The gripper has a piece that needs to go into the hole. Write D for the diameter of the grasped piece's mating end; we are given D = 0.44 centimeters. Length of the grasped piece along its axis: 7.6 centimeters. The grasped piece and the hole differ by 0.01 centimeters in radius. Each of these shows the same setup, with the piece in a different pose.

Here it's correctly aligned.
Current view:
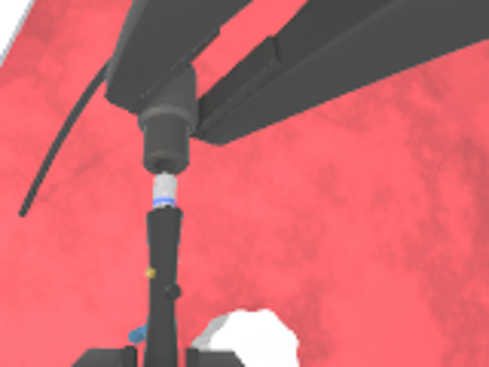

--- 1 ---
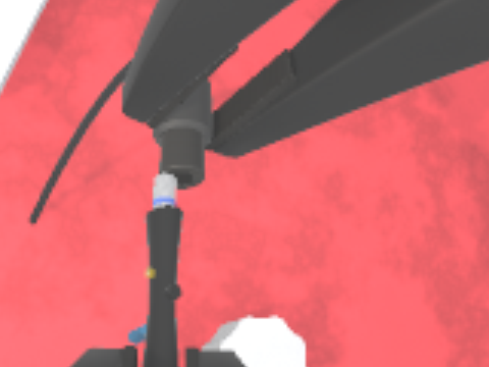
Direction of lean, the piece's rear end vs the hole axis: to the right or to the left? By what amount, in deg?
0.0°
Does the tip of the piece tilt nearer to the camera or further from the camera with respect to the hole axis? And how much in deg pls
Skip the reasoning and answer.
0.0°

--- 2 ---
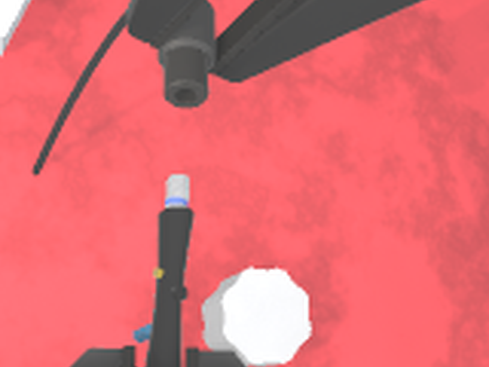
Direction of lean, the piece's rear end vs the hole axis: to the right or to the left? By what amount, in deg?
Left, 3.2°
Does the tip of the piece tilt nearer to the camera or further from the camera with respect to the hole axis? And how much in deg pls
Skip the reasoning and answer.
Nearer, 0.3°

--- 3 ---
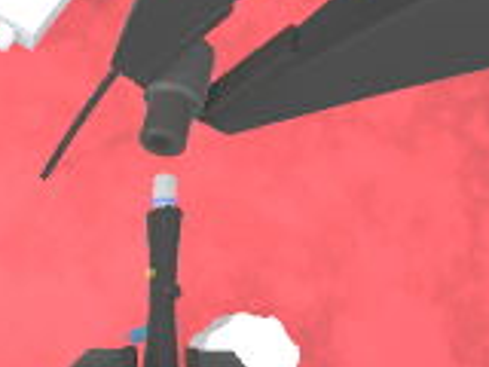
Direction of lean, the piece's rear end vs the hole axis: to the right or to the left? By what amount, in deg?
Right, 11.0°
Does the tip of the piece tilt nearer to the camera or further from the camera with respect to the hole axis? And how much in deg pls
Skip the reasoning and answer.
Further, 2.4°

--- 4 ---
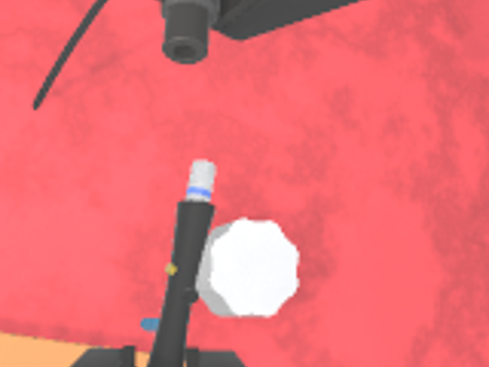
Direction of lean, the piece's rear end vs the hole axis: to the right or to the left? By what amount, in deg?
Left, 5.4°
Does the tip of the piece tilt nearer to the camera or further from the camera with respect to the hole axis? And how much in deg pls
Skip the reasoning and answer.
Nearer, 7.2°

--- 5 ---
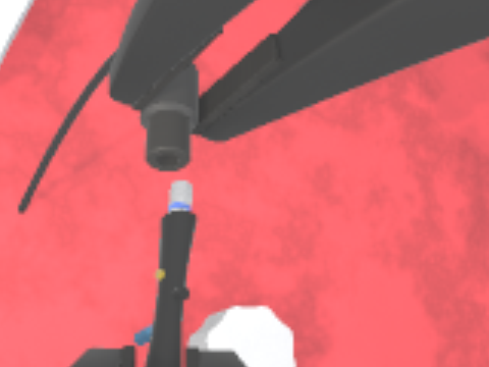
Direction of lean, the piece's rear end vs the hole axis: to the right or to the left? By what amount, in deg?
Left, 4.4°
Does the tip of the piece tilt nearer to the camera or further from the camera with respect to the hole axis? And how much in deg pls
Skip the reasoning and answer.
Further, 3.8°

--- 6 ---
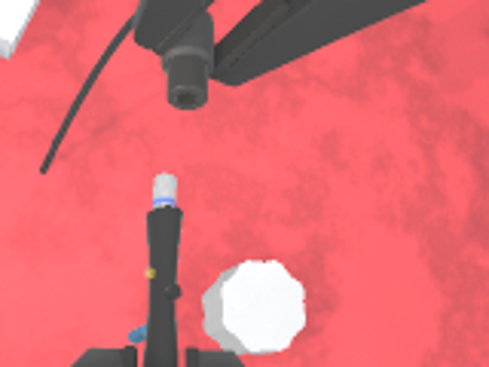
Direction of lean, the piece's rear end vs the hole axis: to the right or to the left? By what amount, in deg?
0.0°
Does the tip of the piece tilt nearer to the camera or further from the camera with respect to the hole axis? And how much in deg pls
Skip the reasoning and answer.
0.0°

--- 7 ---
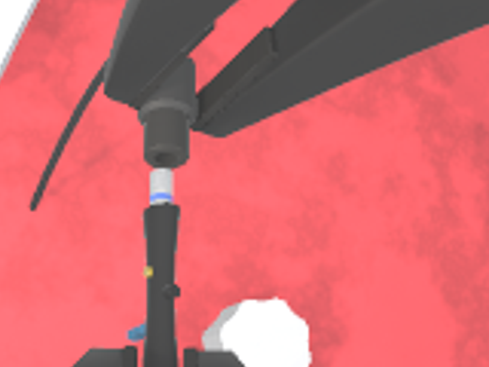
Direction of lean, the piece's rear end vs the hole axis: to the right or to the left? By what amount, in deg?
Right, 0.7°
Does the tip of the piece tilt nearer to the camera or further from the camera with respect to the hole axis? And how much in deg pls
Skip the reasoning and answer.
Nearer, 2.4°
